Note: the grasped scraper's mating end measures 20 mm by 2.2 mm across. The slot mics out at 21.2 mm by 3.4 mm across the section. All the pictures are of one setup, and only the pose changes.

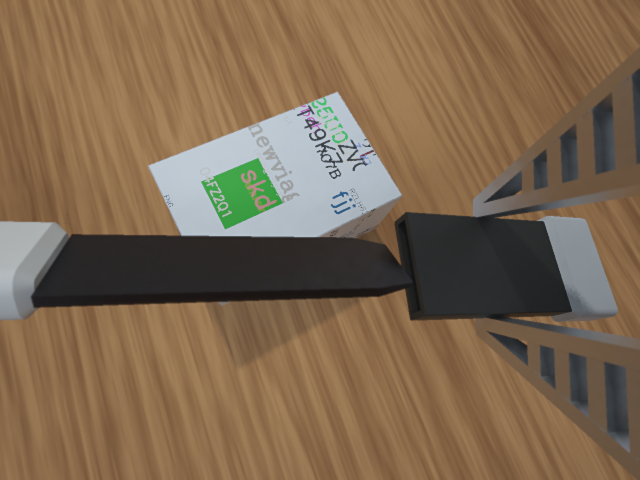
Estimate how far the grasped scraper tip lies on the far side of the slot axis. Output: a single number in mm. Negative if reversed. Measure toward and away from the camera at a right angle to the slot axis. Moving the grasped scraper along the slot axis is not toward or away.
0
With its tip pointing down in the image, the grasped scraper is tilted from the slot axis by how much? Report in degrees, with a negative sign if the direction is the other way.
-1
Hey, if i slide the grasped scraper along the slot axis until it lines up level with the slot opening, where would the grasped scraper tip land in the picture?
(409, 264)

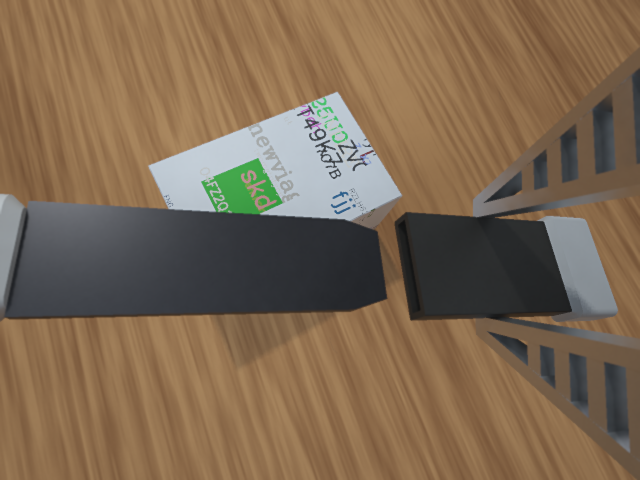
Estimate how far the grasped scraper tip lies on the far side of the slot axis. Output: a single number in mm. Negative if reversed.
0
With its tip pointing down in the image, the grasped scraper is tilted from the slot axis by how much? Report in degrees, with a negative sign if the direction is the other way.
0
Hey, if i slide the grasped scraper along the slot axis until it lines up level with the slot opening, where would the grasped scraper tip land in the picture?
(408, 265)

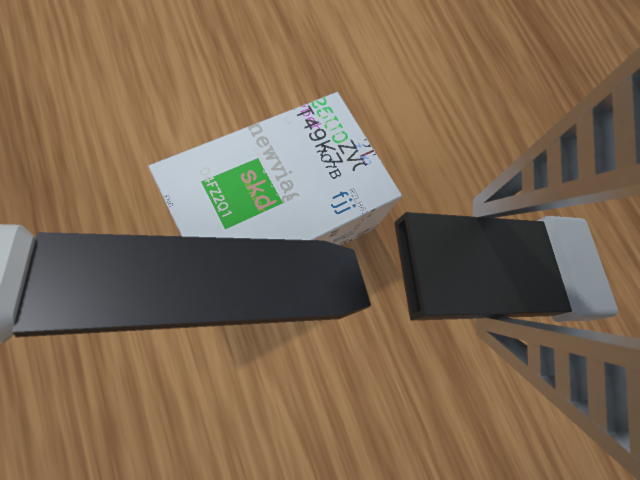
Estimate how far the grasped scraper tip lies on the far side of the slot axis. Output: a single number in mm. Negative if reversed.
9
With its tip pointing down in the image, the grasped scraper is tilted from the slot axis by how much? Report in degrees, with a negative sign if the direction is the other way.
-1
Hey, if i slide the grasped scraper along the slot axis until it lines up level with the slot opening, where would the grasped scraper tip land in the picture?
(388, 277)

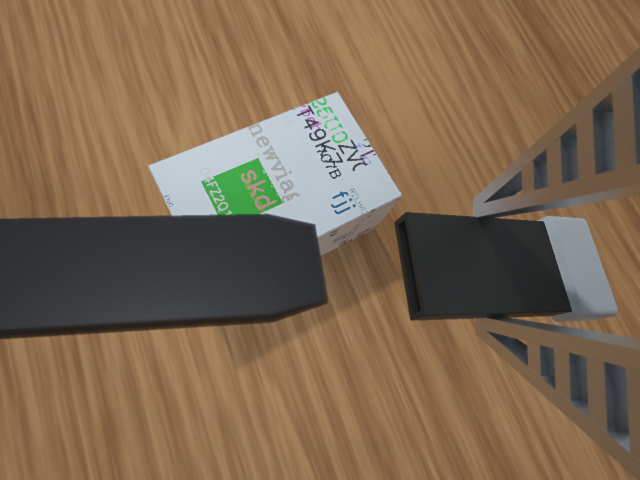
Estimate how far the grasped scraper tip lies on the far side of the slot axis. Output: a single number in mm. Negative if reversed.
-18
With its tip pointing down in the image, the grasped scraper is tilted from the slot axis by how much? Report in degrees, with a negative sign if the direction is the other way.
-3
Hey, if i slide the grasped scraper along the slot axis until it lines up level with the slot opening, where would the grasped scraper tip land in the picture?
(462, 263)

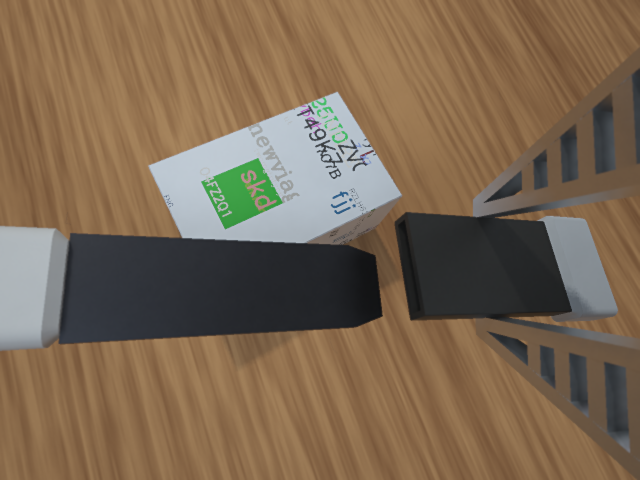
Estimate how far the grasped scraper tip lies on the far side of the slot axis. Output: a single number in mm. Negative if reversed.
12
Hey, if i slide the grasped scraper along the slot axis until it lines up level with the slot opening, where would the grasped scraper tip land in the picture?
(383, 285)
